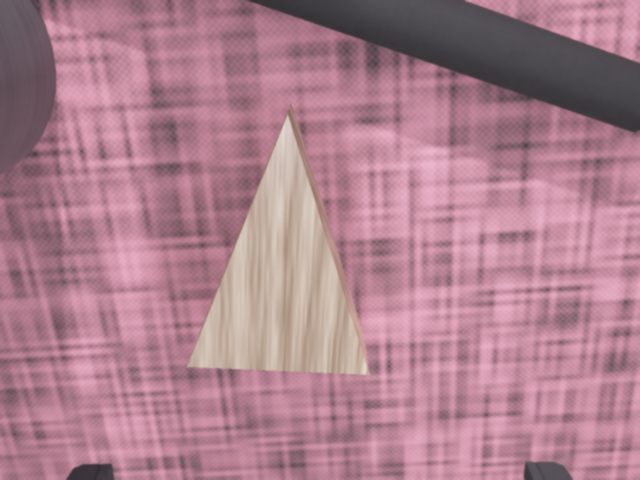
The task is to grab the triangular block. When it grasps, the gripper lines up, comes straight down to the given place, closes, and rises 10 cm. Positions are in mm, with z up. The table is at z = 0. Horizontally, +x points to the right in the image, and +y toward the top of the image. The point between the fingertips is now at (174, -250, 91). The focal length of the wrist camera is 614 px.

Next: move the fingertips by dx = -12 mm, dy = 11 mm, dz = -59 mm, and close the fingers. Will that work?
No

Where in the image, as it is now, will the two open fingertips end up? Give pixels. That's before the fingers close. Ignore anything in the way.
(128, 305) and (427, 304)

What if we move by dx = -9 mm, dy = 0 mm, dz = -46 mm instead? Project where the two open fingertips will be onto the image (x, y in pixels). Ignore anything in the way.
(132, 358) and (443, 357)

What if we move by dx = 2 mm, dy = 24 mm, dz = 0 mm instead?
(109, 378) and (546, 376)
